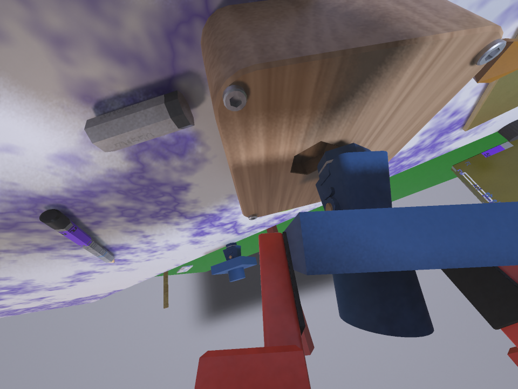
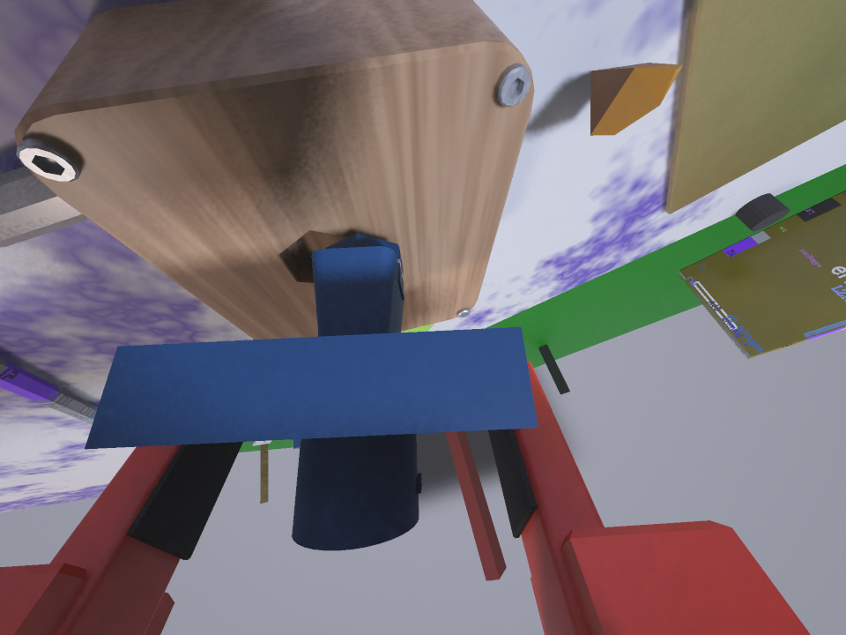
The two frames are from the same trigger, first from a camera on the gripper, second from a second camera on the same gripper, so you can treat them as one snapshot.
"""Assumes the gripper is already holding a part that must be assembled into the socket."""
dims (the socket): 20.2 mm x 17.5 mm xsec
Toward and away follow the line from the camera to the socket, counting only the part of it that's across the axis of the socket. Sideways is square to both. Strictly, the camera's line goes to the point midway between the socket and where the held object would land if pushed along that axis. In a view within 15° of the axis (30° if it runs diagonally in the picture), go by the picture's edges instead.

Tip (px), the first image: (342, 157)
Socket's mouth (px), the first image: (313, 160)
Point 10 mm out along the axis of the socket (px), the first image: (324, 180)
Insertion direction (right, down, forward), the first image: [-0.25, -0.86, 0.45]
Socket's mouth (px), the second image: (325, 261)
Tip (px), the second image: (366, 256)
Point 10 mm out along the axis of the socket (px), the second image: (329, 295)
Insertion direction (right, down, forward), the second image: [-0.25, -0.86, 0.45]
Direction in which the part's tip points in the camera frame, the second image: [-0.04, -0.94, 0.34]
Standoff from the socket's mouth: 2.9 mm
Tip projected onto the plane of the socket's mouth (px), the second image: (364, 247)
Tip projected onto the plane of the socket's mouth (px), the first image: (338, 151)

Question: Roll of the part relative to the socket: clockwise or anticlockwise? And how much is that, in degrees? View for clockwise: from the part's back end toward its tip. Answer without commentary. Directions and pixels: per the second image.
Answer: 1° anticlockwise

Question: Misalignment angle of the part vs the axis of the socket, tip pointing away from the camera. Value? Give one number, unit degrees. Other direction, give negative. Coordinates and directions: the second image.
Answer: -10

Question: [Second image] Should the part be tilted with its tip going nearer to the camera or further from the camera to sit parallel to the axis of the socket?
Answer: Further

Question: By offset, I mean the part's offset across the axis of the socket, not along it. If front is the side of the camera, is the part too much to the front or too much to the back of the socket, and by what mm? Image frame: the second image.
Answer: Too much to the front, 3.4 mm.

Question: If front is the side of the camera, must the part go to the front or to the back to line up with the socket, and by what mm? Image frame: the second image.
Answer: To the back, 3.4 mm.
